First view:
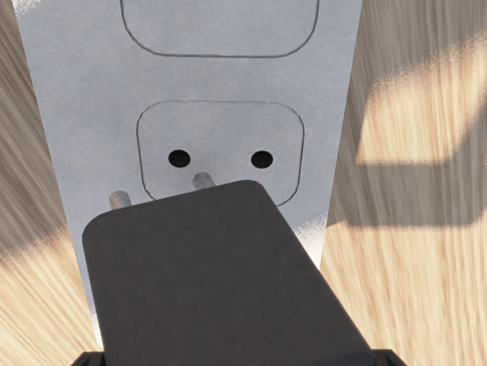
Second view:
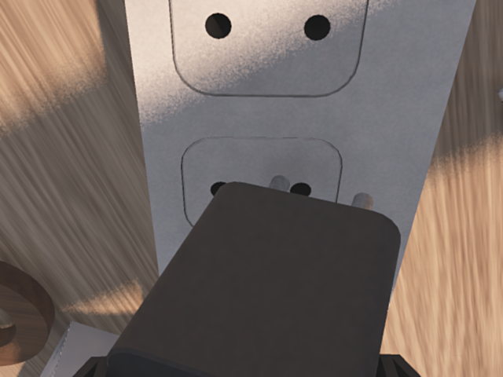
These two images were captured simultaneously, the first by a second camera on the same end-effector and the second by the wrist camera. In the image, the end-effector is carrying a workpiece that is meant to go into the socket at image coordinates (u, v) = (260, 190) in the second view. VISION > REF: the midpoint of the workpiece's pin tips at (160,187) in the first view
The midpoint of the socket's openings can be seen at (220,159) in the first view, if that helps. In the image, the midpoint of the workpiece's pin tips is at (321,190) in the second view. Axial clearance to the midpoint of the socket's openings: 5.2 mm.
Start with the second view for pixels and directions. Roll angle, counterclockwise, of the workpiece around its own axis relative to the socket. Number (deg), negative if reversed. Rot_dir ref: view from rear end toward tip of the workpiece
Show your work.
Across its tip, its midline runs from (273,179) to (373,201)
Matched to the socket, that would run from (273,179) to (372,202)
So it's rolled about 1° counterclockwise
Answer: 1
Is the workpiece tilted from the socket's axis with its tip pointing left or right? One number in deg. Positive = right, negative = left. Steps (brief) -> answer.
Tip at (321,190)
30 mm back along its center line: (283,283)
If it were straight, that would be at (341,292)
The difference has a component of 57.0 px left
At about 5.51 px/mm, that's 57.0 / 5.51 = 10.3 mm
Its rear end leans asin(10.3 / 30) = 20° that way, so its tip points right
Answer: 20
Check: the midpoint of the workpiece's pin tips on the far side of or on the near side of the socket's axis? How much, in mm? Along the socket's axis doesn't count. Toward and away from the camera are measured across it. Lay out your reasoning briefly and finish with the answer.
The second view: tip at (321,190), socket at (260,190)
The first view: tip at (160,187), socket at (220,159)
Let g be the gap along the axis, d the offset away from the second view's camera, and s the offset to the right in the second view
s ≈ 14.0 mm
In the second view it looks 0.5 mm out along the axis: 0.62 g + 0.78 d - 0.07 s = 0.5
In the first view it looks 6.9 mm out along the axis: 0.58 g - 0.8 d + 0.16 s = 6.9
Solving: g = 5.1 mm, d = -2.1 mm
Answer: Near side, 2.1 mm
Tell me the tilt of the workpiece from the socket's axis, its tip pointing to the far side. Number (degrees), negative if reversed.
3
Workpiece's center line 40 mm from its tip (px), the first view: (218,325)
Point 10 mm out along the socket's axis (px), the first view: (219,186)
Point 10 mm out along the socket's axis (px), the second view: (262,218)
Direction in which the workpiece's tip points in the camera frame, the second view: [0.34, -0.57, 0.75]
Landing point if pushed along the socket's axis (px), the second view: (319,176)
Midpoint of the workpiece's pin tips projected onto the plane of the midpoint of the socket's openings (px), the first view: (163,173)
